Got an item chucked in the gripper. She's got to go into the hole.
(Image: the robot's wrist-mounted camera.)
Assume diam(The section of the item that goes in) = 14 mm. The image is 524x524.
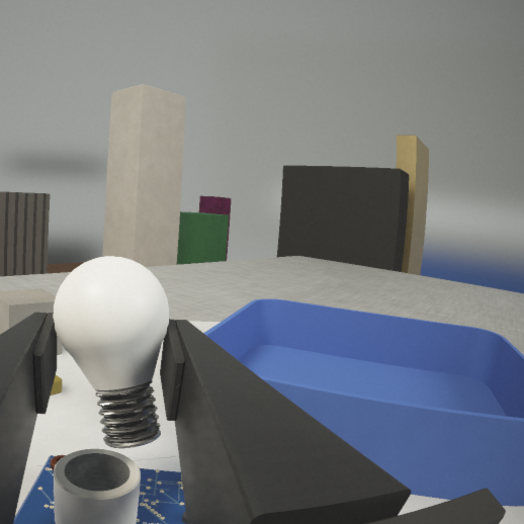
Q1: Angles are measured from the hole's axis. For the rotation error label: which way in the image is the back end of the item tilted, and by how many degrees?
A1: Left, 13°

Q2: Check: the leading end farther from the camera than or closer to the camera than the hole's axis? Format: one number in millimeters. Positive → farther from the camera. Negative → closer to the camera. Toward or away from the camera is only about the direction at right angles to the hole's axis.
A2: 6.8

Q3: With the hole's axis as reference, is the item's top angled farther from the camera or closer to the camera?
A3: Farther

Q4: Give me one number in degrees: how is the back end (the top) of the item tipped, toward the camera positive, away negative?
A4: -14°

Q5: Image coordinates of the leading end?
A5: (133, 439)

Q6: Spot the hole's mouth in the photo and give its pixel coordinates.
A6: (97, 471)

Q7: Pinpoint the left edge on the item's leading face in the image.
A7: (105, 443)

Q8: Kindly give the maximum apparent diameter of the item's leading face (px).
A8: 57 px

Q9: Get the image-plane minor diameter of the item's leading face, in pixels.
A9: 17 px

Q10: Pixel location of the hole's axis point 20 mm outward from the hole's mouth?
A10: (100, 394)

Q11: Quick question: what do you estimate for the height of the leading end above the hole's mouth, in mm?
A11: 5.2 mm

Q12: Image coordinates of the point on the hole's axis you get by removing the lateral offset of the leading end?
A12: (97, 452)

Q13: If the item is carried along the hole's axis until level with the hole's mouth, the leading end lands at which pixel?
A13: (131, 456)
